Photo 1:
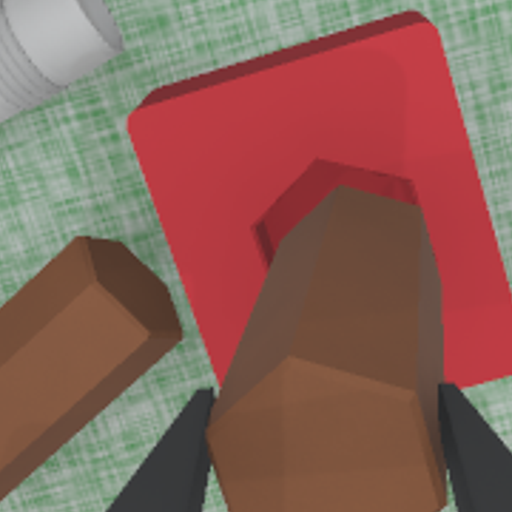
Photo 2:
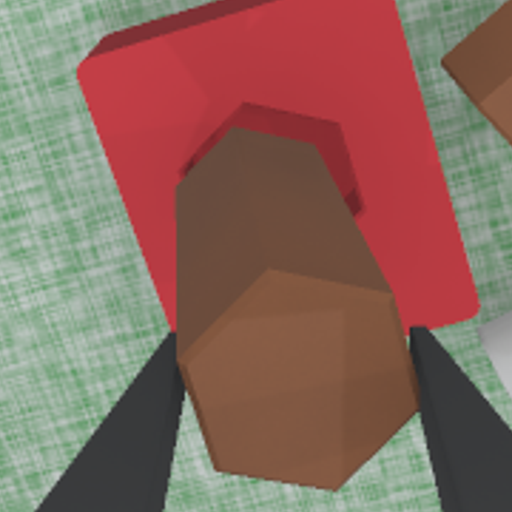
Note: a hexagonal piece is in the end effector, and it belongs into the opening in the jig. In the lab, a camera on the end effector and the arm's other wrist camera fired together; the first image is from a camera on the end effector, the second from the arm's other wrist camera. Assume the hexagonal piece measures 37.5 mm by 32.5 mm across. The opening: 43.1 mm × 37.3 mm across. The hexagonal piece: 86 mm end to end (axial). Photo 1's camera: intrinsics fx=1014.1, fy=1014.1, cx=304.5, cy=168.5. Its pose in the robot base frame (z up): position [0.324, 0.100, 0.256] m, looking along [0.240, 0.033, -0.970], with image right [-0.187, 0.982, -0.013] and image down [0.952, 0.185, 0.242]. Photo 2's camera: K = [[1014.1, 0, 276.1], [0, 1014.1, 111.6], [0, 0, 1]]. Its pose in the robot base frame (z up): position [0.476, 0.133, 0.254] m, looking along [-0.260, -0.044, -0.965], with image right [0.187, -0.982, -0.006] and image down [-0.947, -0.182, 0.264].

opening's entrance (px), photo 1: [345, 248]
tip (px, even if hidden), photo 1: [361, 259]
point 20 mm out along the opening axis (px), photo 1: [347, 277]
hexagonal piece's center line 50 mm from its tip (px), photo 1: [343, 360]
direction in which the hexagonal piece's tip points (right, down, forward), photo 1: [0.12, -0.28, 0.95]
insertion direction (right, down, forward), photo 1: [0.01, -0.24, 0.97]
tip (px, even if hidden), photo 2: [256, 201]
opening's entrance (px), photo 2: [272, 191]
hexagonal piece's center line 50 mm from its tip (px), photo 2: [278, 288]
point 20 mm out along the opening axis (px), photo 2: [271, 222]
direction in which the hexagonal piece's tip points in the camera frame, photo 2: [-0.10, -0.23, 0.97]
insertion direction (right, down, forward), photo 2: [0.01, -0.26, 0.96]
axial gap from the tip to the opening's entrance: 7.5 mm
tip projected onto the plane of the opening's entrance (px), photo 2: [257, 190]
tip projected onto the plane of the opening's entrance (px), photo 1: [360, 248]
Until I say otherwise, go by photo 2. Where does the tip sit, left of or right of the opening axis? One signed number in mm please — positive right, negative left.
-3.6
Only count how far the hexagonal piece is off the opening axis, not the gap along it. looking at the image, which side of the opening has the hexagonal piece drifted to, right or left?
left
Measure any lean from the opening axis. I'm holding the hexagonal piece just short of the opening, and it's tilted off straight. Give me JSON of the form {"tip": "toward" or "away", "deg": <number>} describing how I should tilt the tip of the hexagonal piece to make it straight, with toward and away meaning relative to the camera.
{"tip": "toward", "deg": 2}
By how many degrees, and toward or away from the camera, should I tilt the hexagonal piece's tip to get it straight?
2 degrees, toward the camera.
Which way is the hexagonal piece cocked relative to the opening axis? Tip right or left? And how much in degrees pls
left, 6°
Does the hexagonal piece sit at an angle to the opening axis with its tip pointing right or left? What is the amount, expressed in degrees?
left, 6°
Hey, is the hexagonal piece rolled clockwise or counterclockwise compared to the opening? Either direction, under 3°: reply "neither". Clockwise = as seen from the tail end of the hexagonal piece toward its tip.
neither
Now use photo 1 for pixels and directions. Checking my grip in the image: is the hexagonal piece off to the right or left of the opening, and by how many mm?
Right, 3.6 mm
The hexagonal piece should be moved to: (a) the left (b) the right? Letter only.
a
